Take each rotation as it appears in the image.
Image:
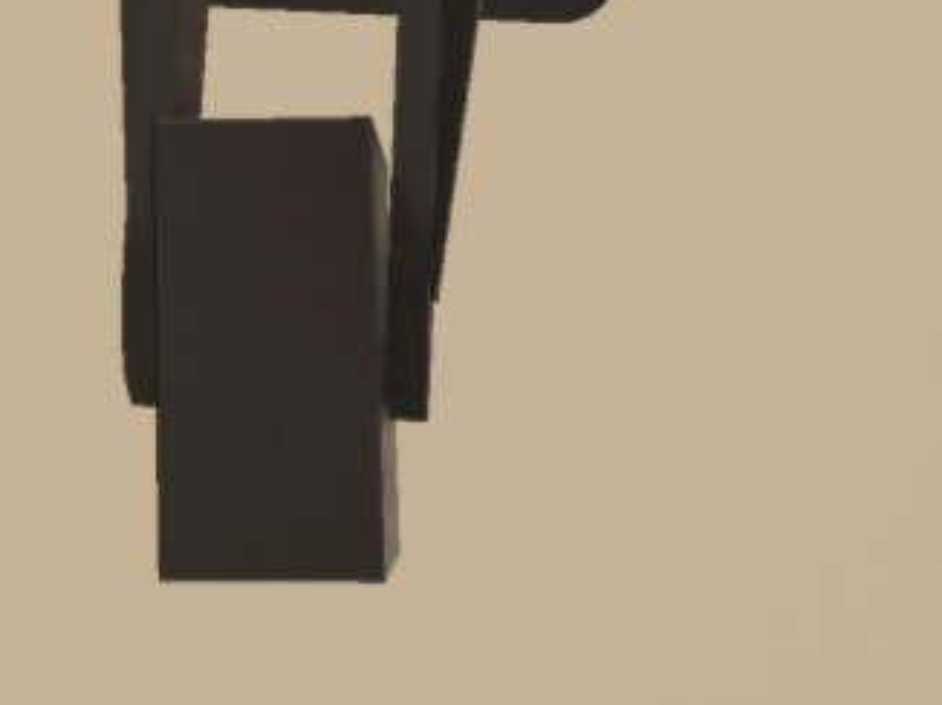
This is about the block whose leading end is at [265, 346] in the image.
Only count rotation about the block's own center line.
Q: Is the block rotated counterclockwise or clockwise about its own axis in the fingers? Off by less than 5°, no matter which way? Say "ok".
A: ok

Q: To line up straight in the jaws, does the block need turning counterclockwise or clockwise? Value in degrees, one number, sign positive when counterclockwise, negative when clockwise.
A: -3.3
